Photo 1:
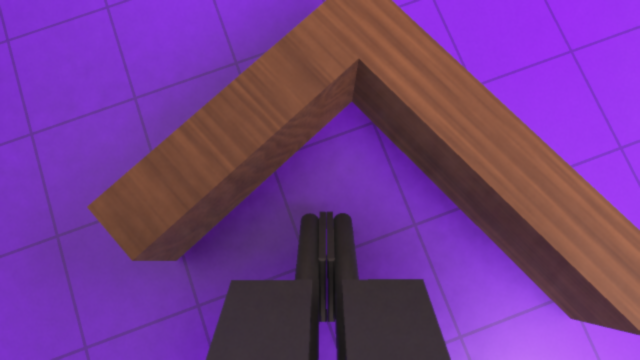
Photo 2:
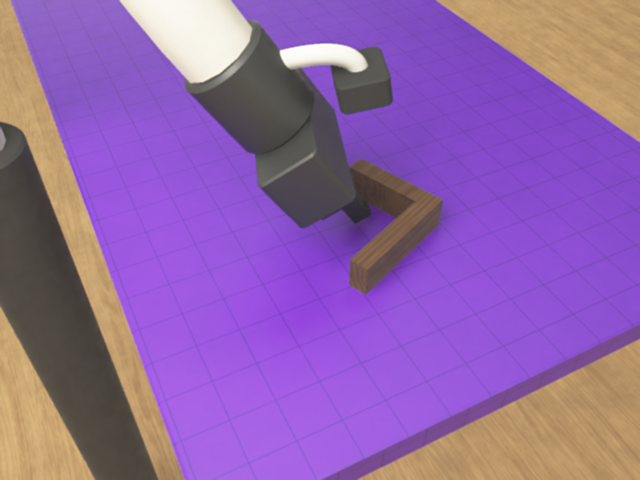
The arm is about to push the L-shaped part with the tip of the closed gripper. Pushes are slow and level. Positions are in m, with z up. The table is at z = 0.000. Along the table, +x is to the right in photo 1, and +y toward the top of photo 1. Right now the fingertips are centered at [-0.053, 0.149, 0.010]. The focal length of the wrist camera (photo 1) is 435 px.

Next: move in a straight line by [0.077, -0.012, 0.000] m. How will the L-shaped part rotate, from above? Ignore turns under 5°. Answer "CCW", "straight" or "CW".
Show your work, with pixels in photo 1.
The push goes from [326, 239] to [624, 285].
In photo 1, it goes mostly right.
The center of mass is at [376, 150]. Projected to the push's height, it's at [375, 154].
The push's line passes below the center of mass.
Pushing right, below the center of mass, turns it counterclockwise.
Answer: CCW

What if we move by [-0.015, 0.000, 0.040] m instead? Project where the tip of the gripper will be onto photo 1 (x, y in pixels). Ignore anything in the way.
[240, 228]

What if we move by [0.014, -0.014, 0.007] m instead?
[385, 296]
